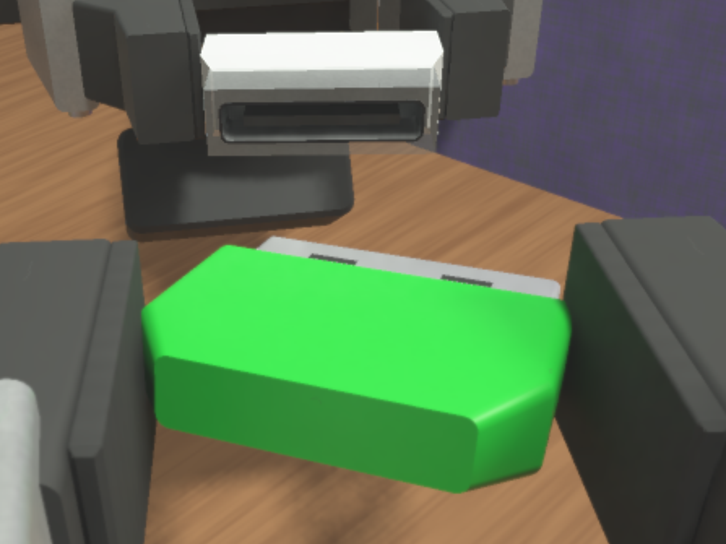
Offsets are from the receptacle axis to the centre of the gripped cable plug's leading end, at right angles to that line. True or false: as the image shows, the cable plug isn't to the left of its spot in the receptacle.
True
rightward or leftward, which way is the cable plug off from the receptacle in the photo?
rightward
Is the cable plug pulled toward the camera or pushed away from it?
pulled
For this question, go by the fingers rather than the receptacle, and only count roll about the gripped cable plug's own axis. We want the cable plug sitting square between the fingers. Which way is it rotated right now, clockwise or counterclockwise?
Right now it's rotated clockwise, by 4°.
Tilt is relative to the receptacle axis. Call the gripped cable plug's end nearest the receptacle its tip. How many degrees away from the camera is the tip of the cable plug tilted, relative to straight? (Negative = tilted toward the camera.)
11°
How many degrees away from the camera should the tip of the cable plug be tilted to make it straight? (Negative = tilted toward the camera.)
-11°
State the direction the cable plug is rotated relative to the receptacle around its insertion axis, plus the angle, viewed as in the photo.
clockwise, 2°
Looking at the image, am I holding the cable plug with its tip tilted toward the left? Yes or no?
No
